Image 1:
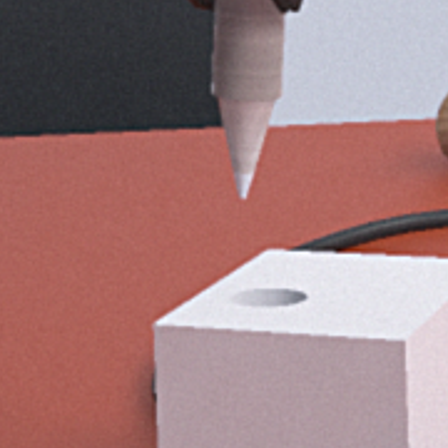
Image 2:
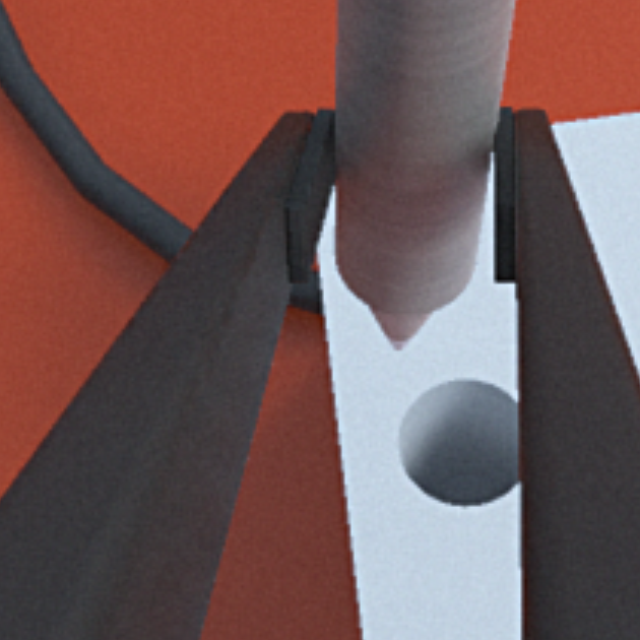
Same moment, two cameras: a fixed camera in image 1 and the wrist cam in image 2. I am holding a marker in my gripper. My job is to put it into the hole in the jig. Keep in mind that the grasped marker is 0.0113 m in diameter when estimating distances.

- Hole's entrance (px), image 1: (268, 297)
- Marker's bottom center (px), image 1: (242, 197)
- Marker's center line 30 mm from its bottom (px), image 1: (250, 13)
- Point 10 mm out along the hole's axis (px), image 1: (266, 235)
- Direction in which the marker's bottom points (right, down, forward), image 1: [-0.04, 1.00, 0.08]
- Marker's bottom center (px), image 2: (398, 344)
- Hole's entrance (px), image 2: (465, 441)
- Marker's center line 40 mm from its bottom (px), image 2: (418, 88)
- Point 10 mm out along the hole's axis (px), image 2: (463, 397)
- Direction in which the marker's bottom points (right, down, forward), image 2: [-0.01, 0.55, 0.84]
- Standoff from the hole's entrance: 15.4 mm
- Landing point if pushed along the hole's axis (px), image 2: (407, 415)
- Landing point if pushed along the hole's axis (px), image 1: (245, 291)
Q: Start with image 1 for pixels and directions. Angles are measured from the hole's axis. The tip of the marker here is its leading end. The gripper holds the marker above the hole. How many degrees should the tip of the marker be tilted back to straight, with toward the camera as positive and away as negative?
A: +2°
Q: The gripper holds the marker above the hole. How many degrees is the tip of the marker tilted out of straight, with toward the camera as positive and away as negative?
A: -2°
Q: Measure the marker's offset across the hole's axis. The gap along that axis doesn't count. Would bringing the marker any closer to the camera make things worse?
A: No
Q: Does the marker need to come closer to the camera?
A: Yes.
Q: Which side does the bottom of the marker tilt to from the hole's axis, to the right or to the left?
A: Left
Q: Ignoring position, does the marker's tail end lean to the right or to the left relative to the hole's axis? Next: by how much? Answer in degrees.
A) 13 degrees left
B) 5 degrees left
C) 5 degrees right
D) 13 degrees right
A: C
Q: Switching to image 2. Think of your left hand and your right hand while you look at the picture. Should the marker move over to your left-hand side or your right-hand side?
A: It should move over to the right-hand side.
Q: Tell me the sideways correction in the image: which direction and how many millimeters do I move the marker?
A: Right, 5.2 mm
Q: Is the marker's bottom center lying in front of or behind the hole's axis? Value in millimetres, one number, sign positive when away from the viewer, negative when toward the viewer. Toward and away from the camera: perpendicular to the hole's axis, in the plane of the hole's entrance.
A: +3.1
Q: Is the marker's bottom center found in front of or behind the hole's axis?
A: Behind
